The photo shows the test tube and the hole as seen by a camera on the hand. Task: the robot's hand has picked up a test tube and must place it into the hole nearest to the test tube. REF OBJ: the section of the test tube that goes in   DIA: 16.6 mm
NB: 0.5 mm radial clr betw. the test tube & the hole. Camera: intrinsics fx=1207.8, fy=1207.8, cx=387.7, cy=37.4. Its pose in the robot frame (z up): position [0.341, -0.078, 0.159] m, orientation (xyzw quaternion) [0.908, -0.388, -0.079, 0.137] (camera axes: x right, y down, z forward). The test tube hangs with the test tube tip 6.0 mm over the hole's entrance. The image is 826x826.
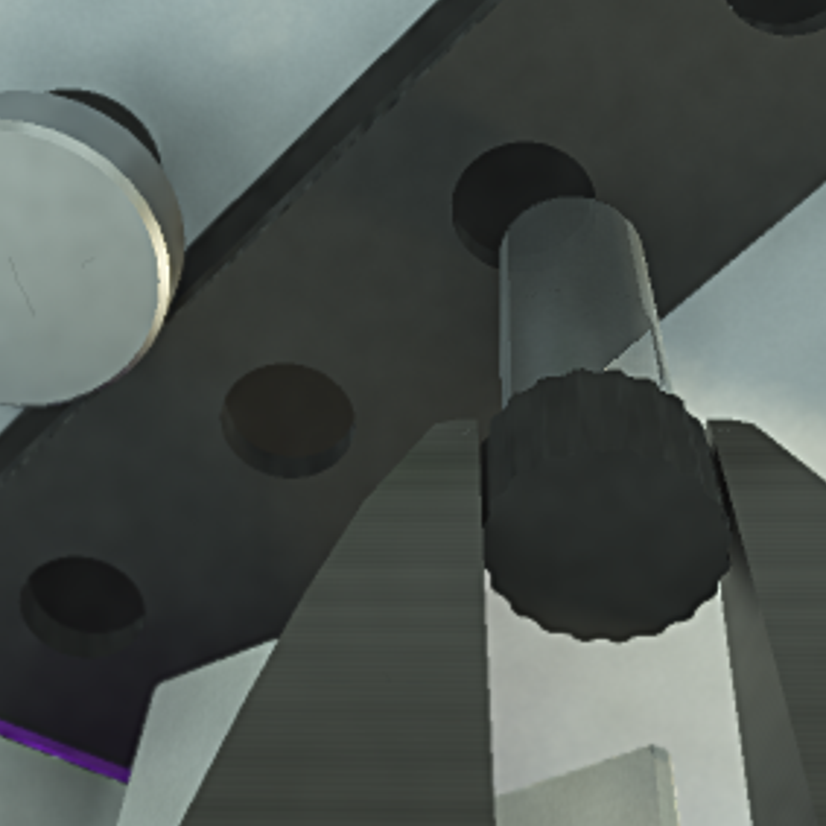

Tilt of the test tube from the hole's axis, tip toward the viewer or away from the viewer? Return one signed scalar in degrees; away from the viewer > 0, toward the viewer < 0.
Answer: -2.7
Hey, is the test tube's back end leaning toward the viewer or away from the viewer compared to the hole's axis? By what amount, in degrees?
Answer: away, 2.7°
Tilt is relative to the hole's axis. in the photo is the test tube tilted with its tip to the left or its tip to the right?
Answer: right
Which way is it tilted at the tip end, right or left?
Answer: right
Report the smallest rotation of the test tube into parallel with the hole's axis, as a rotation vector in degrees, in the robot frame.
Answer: [0, 4, 0]
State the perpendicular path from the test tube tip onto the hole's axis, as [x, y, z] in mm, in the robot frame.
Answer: [-1.4, 5.8, 0.0]
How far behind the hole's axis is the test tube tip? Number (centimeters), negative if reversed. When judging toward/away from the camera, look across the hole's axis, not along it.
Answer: 0.40
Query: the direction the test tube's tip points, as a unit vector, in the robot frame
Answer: [0.07, 0.01, -1.00]
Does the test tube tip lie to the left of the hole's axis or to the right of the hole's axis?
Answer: right
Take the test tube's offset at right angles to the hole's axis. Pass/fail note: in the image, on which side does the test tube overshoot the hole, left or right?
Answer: Right
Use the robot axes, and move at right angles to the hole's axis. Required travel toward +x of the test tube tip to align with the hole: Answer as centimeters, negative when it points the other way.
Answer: -0.14
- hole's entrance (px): (523, 208)
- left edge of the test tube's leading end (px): (507, 263)
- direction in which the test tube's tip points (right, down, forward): [0.08, -0.36, 0.93]
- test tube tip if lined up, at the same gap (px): (527, 231)
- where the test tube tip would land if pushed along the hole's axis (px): (565, 231)
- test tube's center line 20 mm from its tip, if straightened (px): (591, 348)
